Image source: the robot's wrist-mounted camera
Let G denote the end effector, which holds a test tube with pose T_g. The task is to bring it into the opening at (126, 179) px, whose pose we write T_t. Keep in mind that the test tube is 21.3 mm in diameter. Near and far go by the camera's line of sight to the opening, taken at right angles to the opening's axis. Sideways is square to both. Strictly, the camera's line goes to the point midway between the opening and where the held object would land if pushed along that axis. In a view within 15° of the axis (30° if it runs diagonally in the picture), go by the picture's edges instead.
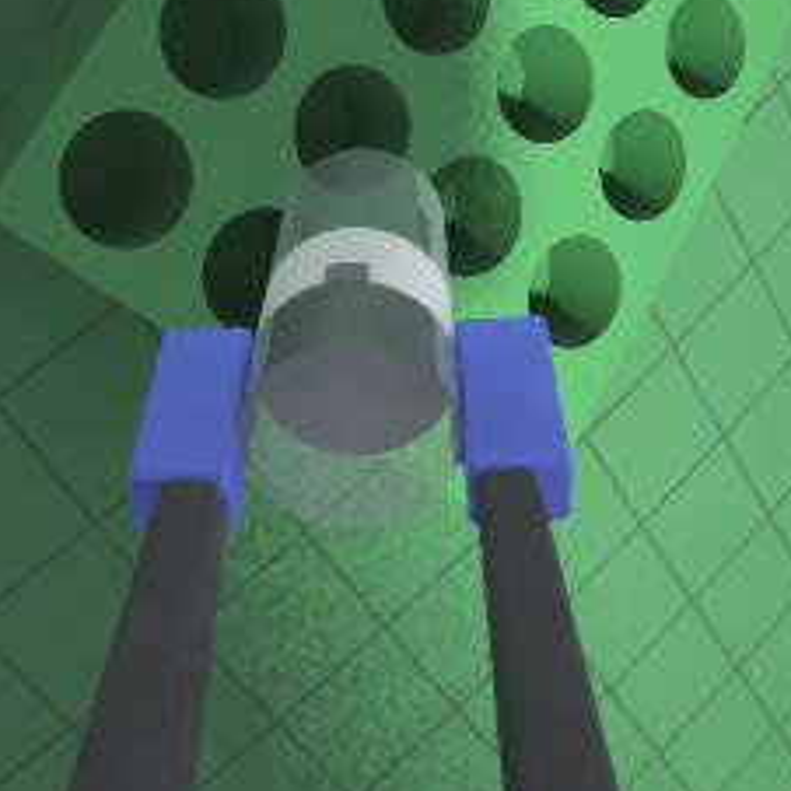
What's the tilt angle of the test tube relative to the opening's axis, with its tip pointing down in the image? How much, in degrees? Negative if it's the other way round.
-23

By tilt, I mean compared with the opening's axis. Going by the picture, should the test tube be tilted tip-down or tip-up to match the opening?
tip-down

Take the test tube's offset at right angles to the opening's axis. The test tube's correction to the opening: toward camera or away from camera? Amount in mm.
Toward camera, 18.1 mm.

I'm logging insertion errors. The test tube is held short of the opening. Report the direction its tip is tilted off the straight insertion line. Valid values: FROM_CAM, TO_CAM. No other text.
FROM_CAM

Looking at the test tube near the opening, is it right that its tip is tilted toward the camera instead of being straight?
No

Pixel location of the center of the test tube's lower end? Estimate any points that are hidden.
(363, 220)

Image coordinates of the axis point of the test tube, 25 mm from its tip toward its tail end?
(358, 303)

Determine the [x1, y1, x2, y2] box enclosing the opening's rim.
[58, 109, 192, 249]

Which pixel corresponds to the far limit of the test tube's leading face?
(427, 250)

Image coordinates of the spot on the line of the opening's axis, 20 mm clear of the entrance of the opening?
(165, 193)

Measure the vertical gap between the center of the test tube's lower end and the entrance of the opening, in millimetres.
47.5

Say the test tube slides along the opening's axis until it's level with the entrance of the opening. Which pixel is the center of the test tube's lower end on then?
(233, 185)

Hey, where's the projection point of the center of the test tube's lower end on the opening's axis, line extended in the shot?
(234, 217)

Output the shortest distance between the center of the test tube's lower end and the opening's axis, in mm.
18.7
